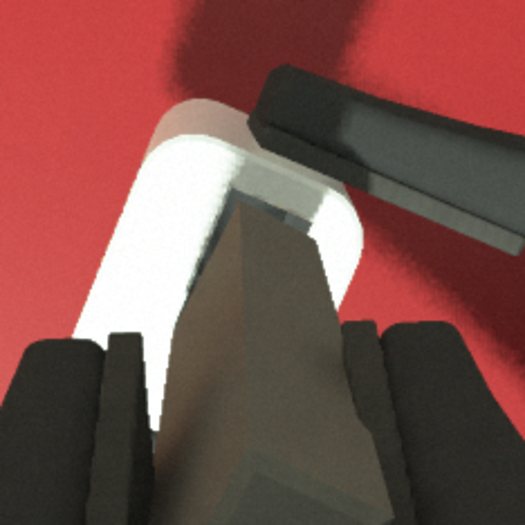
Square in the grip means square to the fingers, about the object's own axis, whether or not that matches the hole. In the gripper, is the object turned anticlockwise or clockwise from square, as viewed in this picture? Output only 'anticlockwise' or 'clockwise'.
clockwise
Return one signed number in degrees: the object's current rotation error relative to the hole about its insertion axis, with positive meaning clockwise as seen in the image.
4.2
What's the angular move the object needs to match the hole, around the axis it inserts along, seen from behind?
4.2 degrees counterclockwise
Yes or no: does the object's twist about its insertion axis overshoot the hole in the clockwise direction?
Yes
